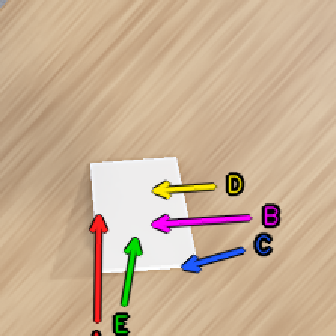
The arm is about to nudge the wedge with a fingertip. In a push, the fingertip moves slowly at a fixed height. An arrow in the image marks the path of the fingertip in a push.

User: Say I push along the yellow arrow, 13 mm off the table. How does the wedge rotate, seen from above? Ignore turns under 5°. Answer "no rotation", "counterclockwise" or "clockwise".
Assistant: counterclockwise
